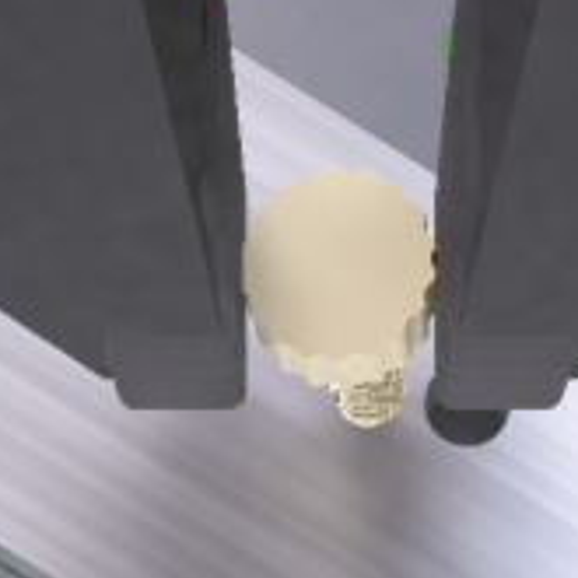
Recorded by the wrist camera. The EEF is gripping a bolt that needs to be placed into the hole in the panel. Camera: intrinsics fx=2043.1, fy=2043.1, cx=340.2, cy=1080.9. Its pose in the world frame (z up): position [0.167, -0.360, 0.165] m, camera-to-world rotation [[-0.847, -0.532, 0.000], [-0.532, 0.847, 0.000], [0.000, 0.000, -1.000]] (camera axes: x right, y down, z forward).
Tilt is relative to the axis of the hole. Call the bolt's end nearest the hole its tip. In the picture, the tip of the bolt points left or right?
right
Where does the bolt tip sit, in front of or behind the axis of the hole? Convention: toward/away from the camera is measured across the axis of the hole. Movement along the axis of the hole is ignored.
in front
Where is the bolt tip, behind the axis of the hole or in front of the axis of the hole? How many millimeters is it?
in front, 1.0 mm
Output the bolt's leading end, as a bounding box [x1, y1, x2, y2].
[335, 359, 403, 426]
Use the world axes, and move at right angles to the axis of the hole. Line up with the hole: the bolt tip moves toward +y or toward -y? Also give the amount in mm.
-y, 3.9 mm
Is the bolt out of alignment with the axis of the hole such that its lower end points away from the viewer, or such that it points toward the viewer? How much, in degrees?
toward, 1 deg
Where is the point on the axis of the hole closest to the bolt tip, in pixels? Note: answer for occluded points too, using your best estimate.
[469, 390]
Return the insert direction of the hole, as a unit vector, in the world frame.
[0.00, 0.00, -1.00]
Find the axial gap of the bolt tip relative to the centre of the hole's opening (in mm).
2.7 mm
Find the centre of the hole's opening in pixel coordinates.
[467, 403]
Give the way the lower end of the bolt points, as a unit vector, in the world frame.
[-0.11, -0.03, -0.99]
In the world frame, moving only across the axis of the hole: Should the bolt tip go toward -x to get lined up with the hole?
yes
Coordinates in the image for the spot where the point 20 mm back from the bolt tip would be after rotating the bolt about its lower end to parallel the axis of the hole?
[374, 281]
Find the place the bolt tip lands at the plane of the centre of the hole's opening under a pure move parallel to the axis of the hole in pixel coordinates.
[369, 405]
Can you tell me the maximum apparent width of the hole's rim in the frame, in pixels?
87 px
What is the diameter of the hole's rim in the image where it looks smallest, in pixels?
87 px
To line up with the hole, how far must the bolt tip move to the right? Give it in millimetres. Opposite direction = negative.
7.0
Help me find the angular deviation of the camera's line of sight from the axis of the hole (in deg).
19 deg
